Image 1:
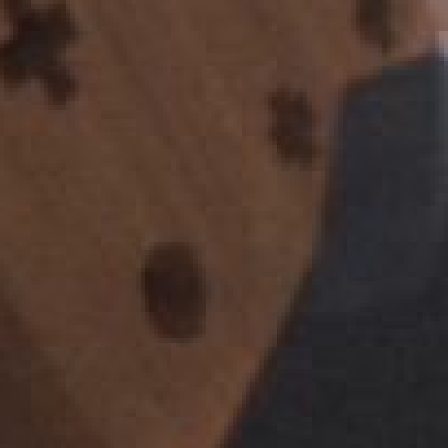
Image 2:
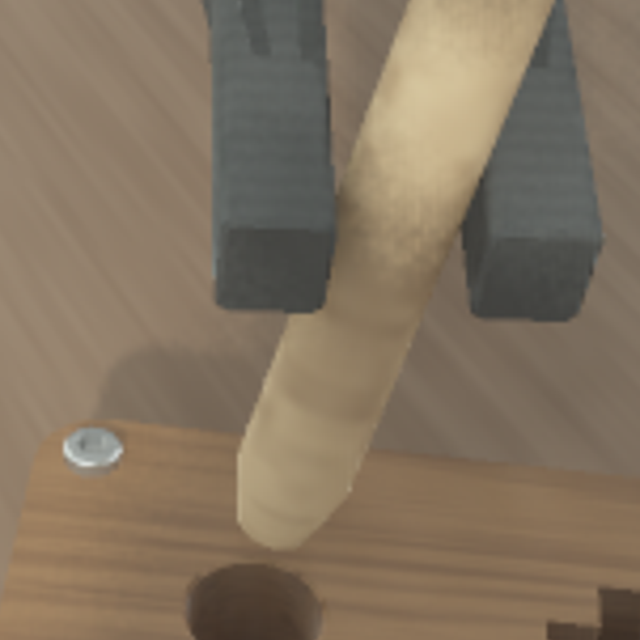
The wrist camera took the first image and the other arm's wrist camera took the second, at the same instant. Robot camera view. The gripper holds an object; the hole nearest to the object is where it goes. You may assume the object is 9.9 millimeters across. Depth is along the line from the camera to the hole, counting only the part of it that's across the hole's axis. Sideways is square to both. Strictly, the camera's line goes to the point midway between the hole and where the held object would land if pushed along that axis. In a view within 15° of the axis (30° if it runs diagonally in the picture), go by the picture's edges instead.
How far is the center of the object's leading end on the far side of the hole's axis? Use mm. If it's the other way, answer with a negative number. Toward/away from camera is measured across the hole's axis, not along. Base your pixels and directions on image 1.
-0.6
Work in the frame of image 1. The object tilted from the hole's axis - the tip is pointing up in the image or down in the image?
Down
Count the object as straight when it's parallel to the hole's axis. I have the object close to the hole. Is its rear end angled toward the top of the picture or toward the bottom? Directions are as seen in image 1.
Top
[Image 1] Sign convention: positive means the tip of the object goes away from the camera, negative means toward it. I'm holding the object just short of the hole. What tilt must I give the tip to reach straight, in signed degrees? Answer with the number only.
-17
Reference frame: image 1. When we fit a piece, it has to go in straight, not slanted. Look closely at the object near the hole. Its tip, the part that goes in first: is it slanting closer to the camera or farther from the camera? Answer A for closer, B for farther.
B
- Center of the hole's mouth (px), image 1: (177, 291)
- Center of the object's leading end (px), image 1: (246, 279)
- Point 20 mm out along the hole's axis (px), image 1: (322, 271)
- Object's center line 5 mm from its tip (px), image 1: (273, 272)
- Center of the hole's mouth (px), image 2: (254, 610)
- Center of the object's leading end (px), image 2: (271, 527)
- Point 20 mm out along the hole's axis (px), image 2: (273, 449)
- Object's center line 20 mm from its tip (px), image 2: (349, 333)
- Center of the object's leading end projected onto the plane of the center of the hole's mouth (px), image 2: (262, 608)
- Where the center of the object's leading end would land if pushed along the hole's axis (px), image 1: (173, 289)
